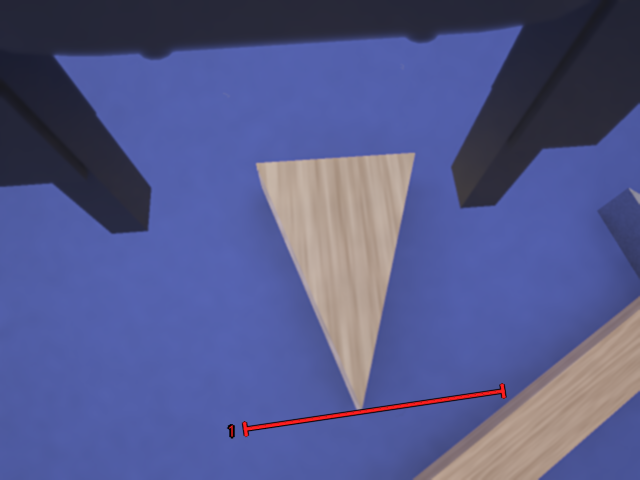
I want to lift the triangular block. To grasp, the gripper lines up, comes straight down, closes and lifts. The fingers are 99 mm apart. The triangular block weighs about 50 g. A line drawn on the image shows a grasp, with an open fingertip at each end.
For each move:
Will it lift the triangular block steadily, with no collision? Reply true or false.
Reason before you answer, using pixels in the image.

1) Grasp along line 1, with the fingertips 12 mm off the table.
Open fingertips: [245, 429] and [503, 390]
Way in: a finger hits the hammer at [520, 406].
Answer: false
